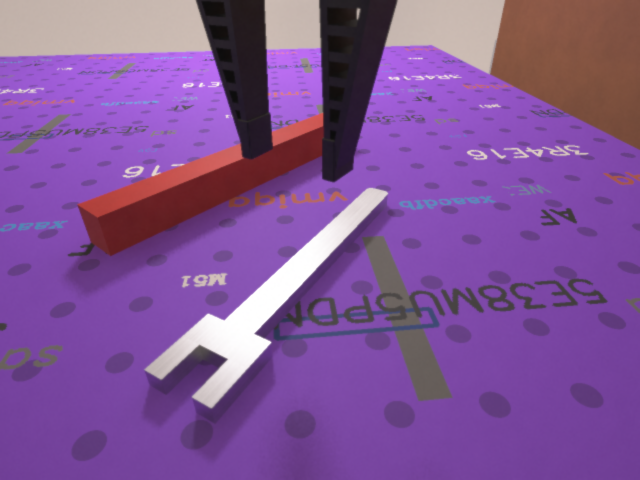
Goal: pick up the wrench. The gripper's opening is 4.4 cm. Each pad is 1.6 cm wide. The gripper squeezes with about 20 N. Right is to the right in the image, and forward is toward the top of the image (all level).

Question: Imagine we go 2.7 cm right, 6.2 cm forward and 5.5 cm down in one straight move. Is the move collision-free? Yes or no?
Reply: Yes
